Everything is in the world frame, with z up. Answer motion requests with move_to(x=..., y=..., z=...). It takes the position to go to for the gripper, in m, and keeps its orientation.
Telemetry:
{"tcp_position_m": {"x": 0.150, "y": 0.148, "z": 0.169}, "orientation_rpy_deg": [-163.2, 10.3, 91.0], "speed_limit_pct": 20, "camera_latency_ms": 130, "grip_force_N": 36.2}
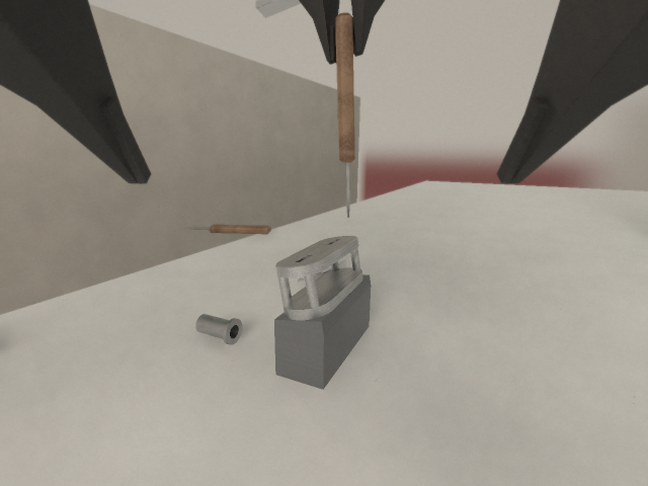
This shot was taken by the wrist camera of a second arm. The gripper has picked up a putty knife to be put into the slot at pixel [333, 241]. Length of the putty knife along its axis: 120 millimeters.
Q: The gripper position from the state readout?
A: {"x": 0.150, "y": 0.148, "z": 0.169}

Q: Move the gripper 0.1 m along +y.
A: move_to(x=0.150, y=0.248, z=0.169)
